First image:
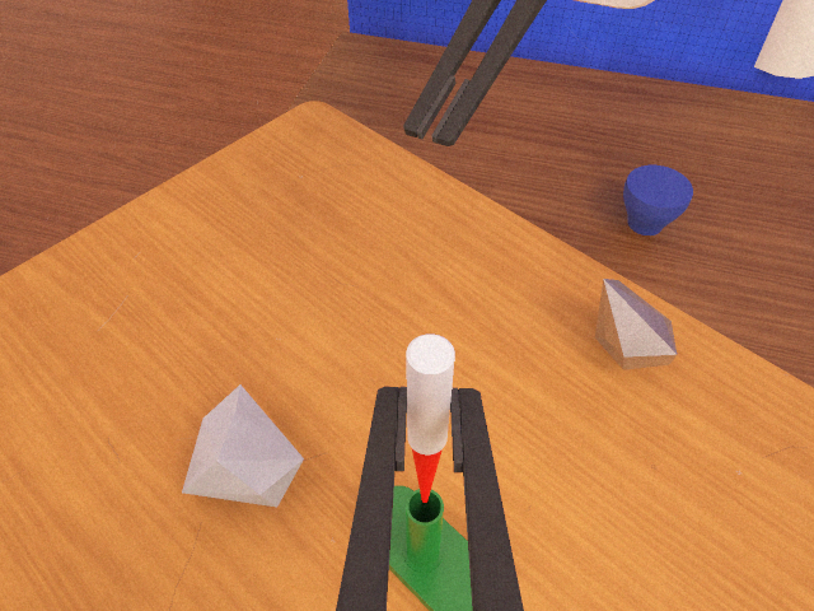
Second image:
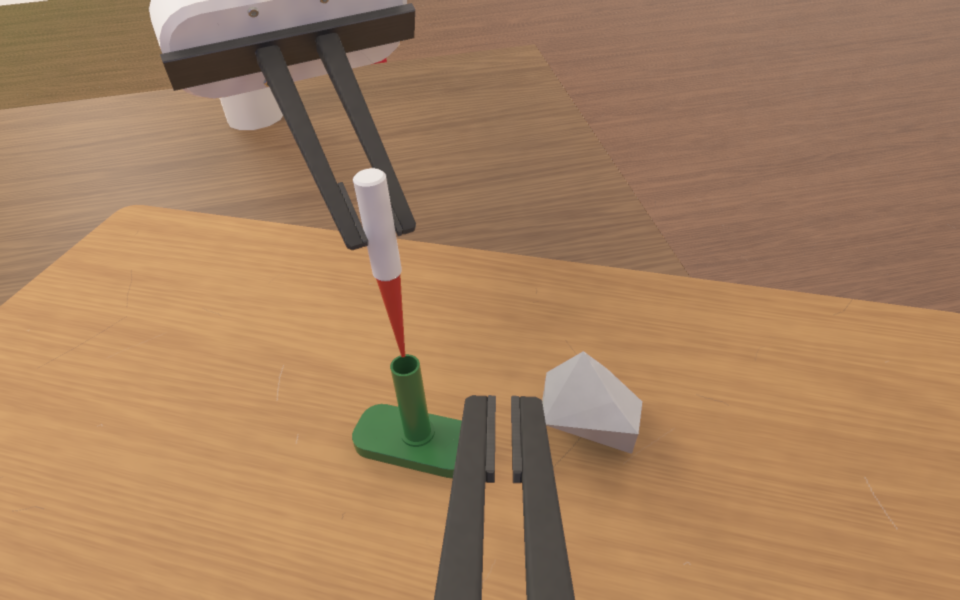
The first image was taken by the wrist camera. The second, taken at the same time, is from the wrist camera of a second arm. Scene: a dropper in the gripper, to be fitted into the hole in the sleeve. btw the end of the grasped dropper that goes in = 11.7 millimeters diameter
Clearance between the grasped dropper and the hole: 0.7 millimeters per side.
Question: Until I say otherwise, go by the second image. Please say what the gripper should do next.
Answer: It's lined up and straight, so guide it straight in.
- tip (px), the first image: (424, 500)
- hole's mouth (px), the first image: (424, 506)
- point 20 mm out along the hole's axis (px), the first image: (425, 486)
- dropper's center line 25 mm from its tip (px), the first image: (425, 474)
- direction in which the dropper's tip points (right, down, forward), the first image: [0.01, 0.63, 0.77]
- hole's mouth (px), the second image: (404, 364)
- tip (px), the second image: (403, 355)
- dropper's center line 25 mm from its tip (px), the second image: (396, 319)
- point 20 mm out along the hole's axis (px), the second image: (399, 337)
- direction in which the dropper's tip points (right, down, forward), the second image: [0.06, 0.75, 0.66]
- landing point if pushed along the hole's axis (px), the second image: (405, 364)
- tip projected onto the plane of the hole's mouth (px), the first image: (424, 506)
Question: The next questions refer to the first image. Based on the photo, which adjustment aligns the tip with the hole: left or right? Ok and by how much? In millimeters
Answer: 0 mm
